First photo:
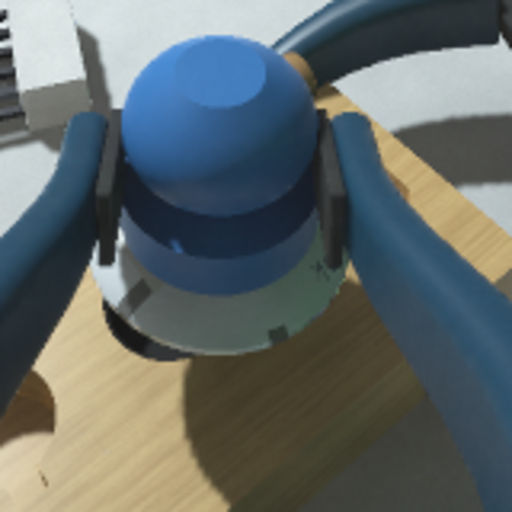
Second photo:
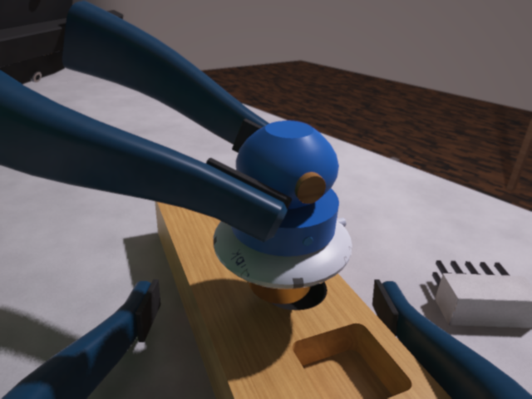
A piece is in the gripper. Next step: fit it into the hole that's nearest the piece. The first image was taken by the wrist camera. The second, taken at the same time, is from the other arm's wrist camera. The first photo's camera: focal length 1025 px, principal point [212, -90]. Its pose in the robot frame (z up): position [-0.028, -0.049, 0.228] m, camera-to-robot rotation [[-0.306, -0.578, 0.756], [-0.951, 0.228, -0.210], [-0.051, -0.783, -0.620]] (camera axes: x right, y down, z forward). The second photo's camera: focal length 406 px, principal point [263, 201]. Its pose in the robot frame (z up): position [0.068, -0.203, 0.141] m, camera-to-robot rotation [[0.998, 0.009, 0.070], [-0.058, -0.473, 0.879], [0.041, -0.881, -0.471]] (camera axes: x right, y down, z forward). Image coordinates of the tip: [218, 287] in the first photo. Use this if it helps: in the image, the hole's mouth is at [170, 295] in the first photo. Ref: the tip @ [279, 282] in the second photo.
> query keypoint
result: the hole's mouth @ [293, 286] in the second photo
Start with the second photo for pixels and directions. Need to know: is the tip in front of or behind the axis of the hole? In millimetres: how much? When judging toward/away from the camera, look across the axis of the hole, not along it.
10.0 mm in front
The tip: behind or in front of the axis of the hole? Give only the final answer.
In front
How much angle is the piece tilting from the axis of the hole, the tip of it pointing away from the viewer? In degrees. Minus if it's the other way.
3
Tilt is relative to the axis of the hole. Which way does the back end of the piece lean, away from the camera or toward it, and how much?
Toward the camera, 3 degrees.
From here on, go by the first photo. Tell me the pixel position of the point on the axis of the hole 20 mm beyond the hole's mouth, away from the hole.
[163, 241]
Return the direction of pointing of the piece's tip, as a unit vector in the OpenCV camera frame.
[0.00, 0.79, 0.62]
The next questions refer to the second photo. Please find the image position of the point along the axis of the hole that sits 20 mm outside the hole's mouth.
[296, 247]
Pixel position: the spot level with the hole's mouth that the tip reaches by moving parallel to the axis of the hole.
[277, 300]
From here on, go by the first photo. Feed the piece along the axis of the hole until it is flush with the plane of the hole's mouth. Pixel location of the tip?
[220, 313]
